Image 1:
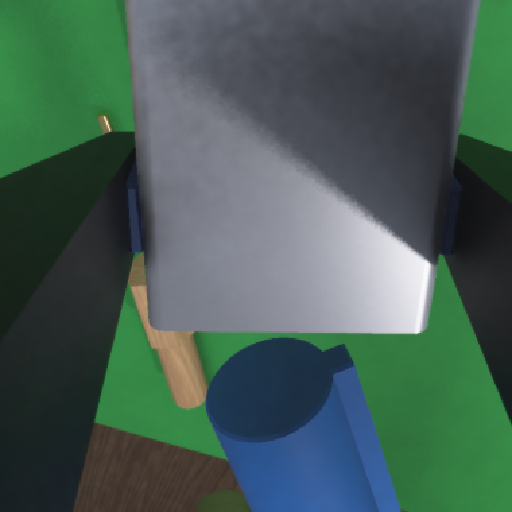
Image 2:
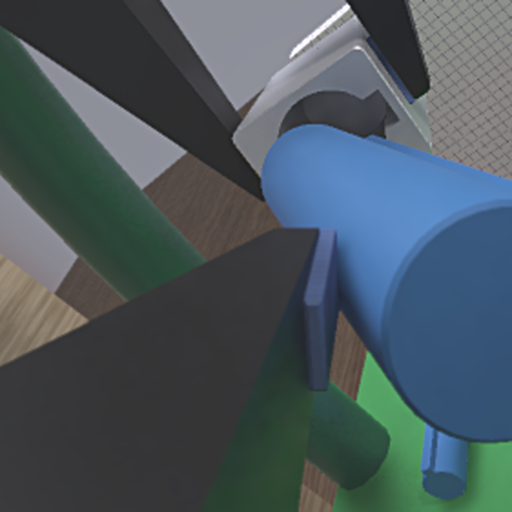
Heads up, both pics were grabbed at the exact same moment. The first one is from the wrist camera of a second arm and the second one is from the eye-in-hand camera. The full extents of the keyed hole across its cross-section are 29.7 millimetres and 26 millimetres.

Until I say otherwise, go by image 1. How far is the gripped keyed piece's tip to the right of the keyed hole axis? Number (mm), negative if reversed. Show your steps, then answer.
Tip at [267, 383], keyed hole at [283, 265]
Gap along the axis ≈ 24.4 mm
Pushed straight in, it lands at [270, 267]
Its miss has a component of 12.5 px to the left
Scale that way ≈ 6.42 px/mm
Offset = 12.5 / 6.42 = 1.9 mm
Answer: -1.9
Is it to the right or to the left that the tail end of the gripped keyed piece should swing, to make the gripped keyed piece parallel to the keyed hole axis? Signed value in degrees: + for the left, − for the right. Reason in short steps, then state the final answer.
Tip at [267, 383]
30 mm back along its center line: [311, 495]
If it were straight, that would be at [264, 498]
The difference has a component of 47.6 px to the right
At about 5.24 px/mm, that's 47.6 / 5.24 = 9.1 mm
Its tail end leans asin(9.1 / 30) = 18° that way, so its tip points to the left
Answer: 18
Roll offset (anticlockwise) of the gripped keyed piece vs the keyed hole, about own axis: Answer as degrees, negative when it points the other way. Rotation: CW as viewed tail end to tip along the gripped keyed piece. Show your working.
Across its tip, its midline runs from [198, 410] to [335, 356]
Matched to the keyed hole, that would run from [197, 399] to [339, 367]
So it's rolled about 12° clockwise
Answer: -12
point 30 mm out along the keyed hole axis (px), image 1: [277, 404]
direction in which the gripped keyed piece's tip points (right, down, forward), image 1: [-0.30, -0.86, -0.41]
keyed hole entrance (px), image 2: [332, 144]
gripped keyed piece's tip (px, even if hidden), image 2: [314, 177]
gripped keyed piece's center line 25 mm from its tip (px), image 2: [334, 193]
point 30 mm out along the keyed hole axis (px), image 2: [321, 183]
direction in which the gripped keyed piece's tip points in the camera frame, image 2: [-0.22, -0.19, 0.96]
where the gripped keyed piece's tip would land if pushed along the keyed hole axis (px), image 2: [323, 147]
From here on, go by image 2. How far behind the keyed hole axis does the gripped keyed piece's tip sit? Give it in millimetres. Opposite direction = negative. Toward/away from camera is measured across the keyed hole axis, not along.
1.2
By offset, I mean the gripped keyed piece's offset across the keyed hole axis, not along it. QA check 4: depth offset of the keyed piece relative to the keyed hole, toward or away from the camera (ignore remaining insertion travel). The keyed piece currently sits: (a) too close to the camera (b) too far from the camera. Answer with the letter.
b
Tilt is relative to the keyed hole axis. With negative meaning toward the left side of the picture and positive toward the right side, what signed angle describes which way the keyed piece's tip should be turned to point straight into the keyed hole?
+10°
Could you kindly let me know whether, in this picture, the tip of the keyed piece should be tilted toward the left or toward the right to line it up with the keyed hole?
The tip should be tilted toward the right.
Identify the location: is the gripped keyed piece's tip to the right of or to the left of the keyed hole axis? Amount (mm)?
left, 1.7 mm
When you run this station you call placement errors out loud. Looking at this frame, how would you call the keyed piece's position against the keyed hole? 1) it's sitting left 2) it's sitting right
1
